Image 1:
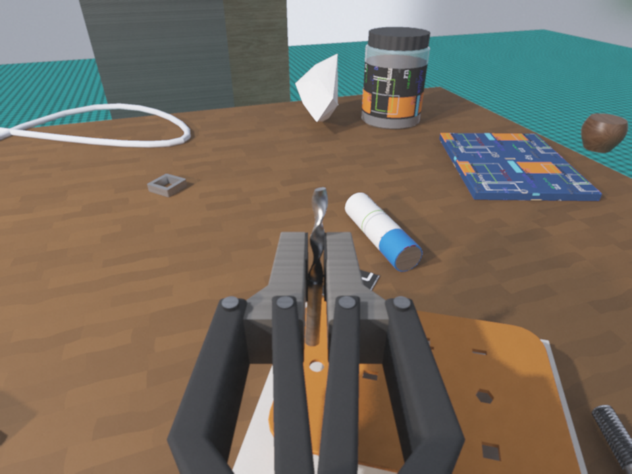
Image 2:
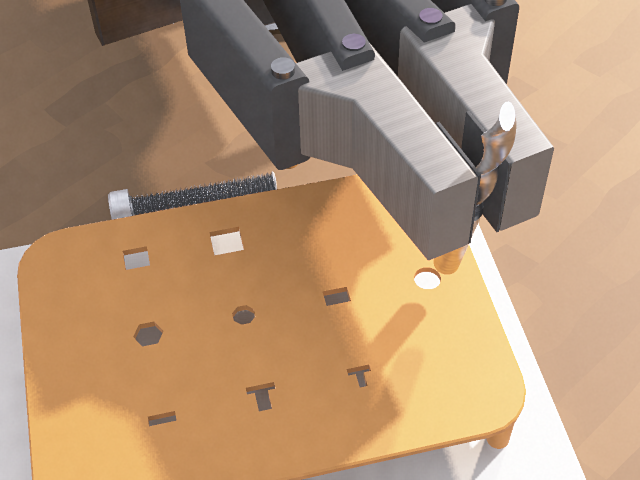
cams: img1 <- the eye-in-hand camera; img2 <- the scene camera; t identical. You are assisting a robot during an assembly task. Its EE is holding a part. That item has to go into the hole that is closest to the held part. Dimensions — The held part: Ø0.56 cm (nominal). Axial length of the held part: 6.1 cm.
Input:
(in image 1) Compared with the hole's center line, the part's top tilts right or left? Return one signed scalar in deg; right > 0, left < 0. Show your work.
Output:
Lower end at (312, 343)
50 mm back along its center line: (318, 220)
If it were straight, that would be at (311, 236)
The difference has a component of 7.3 px right
At about 3.02 px/mm, that's 7.3 / 3.02 = 2.4 mm
Its top leans asin(2.4 / 50) = 3° that way, so its lower end points left
So: 3

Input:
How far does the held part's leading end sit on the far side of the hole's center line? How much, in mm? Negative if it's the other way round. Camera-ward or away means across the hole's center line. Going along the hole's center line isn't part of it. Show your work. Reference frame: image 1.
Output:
Image 1: lower end at (312, 343), hole at (316, 365)
Image 2: lower end at (446, 263), hole at (427, 278)
Let g be the gap along the axis, d the offset away from image 1's camera, and s the offset to the right in image 1
s ≈ -1.8 mm
In image 1 it looks 8.1 mm out along the axis: 0.62 g + 0.78 d + 0.01 s = 8.1
In image 2 it looks 3.6 mm out along the axis: 0.58 g - 0.66 d - 0.48 s = 3.6
Solving: g = 8.7 mm, d = 3.5 mm
So: 3.5

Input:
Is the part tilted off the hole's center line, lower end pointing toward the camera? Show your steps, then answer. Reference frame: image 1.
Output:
If it were straight, the part would be seen about 41° from end-on
It's seen about 55° from end-on
Its top leans 55 - 41 = 14° away from the camera, so its lower end points toward the camera
So: yes
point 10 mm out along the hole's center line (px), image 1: (317, 347)
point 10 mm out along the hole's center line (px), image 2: (430, 251)
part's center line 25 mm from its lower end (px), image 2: (466, 213)
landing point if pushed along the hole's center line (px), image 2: (442, 286)
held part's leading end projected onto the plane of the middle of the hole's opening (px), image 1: (312, 358)

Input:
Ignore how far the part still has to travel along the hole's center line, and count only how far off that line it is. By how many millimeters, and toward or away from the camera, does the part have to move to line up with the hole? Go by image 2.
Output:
1.7 mm away from the camera.

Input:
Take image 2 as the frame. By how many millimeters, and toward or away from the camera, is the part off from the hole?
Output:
1.7 mm toward the camera.
